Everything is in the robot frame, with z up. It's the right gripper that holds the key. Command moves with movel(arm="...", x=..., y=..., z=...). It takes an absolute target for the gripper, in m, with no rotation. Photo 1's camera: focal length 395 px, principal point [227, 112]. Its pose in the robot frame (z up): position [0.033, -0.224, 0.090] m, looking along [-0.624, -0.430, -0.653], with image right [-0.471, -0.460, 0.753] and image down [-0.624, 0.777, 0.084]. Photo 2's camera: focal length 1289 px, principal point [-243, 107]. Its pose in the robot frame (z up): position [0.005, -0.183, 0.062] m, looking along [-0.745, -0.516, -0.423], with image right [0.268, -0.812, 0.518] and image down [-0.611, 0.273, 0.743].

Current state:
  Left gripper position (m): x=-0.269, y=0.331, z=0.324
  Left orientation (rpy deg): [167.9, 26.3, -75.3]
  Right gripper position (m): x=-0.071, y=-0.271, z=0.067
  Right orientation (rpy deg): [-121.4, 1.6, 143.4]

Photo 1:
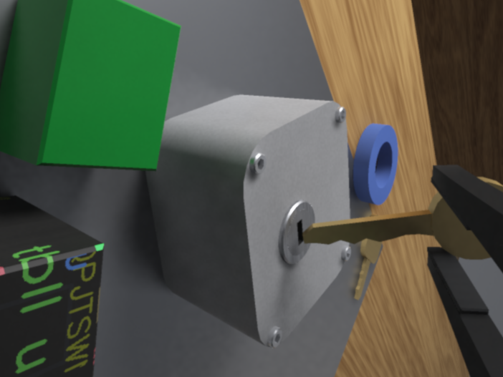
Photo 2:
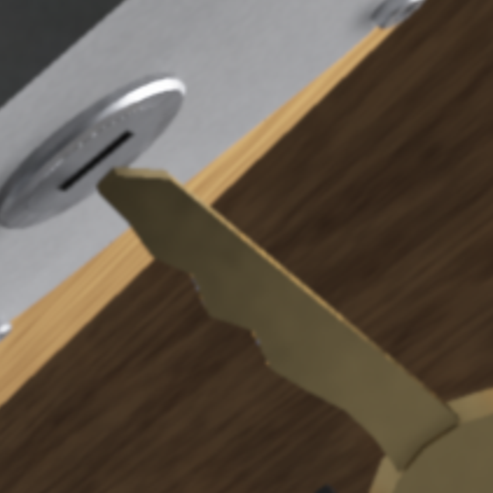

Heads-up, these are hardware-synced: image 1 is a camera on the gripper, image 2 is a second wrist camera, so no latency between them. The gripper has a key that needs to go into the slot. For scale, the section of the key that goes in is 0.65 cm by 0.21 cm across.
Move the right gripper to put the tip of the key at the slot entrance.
movel(arm="right", x=-0.072, y=-0.273, z=0.065)
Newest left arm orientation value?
[167.9, 26.3, -75.3]
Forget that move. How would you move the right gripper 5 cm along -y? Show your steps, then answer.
Now at x=-0.071, y=-0.271, z=0.067
Move by x=0.000, y=-0.050, z=0.000
x: -0.071 + 0.000 = -0.071
y: -0.271 - 0.050 = -0.321
z: 0.067 + 0.000 = 0.067
Answer: movel(arm="right", x=-0.071, y=-0.321, z=0.067)
